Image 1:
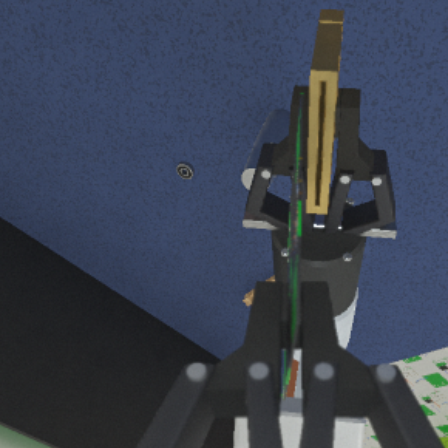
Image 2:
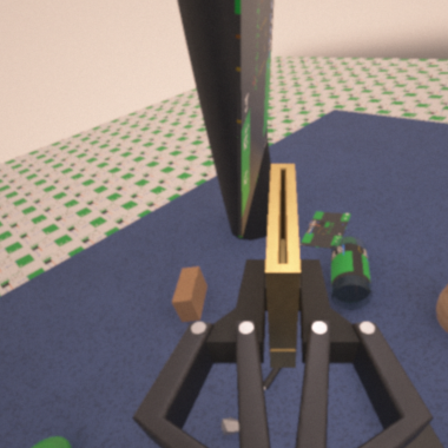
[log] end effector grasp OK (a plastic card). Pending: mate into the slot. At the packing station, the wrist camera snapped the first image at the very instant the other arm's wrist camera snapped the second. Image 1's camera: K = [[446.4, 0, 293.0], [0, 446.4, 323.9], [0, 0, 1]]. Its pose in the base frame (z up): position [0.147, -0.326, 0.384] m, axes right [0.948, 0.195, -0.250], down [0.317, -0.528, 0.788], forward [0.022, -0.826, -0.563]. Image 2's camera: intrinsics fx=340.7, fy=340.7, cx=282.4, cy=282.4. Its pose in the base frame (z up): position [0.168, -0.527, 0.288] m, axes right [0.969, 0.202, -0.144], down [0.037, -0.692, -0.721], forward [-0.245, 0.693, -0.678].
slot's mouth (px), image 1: [319, 152]
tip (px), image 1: [295, 159]
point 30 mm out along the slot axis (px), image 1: [313, 204]
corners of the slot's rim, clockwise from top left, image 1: [320, 83], [326, 83], [319, 206], [315, 206]
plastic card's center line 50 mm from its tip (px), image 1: [292, 266]
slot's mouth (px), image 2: [282, 207]
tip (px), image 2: [255, 180]
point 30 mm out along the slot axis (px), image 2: [282, 109]
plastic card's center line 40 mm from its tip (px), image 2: [259, 26]
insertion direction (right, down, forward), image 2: [0.00, 0.71, 0.71]
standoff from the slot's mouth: 0.0083 m
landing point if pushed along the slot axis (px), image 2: [256, 203]
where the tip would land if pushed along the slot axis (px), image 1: [297, 146]

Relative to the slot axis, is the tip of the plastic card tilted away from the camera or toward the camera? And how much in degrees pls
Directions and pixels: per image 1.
toward, 4 degrees

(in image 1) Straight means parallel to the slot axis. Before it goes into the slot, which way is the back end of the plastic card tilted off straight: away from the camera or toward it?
The back end is tilted 4° away from the camera.

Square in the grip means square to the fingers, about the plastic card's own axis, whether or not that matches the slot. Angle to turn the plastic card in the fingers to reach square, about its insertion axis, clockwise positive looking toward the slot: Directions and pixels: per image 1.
-4°

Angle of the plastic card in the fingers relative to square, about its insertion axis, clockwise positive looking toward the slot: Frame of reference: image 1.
+4°

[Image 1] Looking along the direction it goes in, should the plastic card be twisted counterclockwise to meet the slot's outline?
Yes.

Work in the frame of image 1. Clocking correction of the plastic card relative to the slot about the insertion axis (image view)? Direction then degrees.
CCW 5 deg

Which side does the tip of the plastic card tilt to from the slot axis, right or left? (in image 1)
left

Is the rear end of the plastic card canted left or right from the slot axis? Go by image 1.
right

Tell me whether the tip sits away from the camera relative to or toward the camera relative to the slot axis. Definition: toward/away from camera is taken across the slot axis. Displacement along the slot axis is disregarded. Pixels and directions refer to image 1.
toward

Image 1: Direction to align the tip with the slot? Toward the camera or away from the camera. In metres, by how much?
away, 0.0012 m
